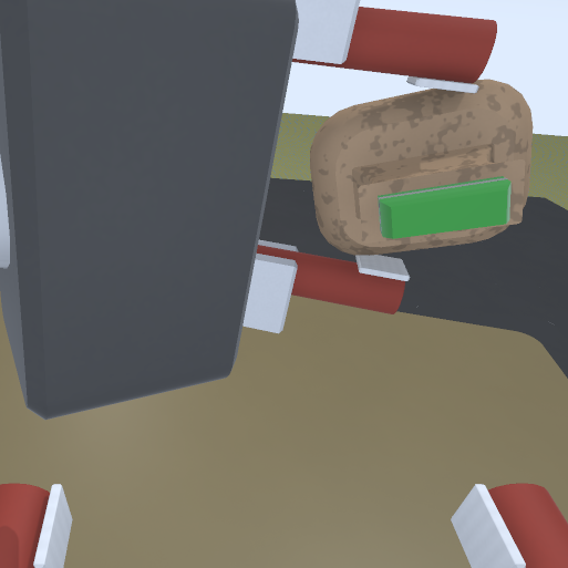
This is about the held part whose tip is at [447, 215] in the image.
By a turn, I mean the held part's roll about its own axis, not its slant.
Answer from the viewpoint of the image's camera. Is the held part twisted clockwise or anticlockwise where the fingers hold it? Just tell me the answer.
anticlockwise
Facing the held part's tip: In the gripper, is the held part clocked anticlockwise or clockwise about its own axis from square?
anticlockwise
